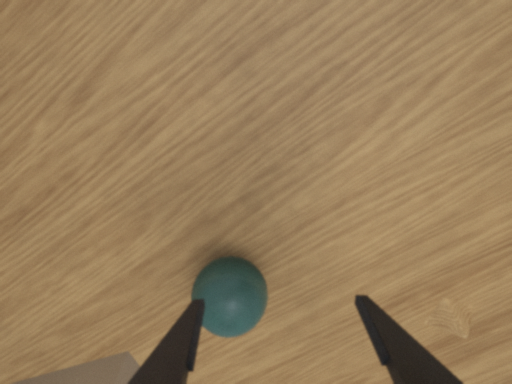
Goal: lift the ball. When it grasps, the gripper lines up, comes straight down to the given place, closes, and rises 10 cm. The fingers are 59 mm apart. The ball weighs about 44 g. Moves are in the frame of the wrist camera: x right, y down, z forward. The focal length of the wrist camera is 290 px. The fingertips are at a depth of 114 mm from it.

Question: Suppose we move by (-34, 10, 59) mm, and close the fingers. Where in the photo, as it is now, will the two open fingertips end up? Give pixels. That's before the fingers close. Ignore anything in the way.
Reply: (165, 281) and (264, 279)

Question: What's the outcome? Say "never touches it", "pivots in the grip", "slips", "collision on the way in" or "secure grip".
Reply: never touches it
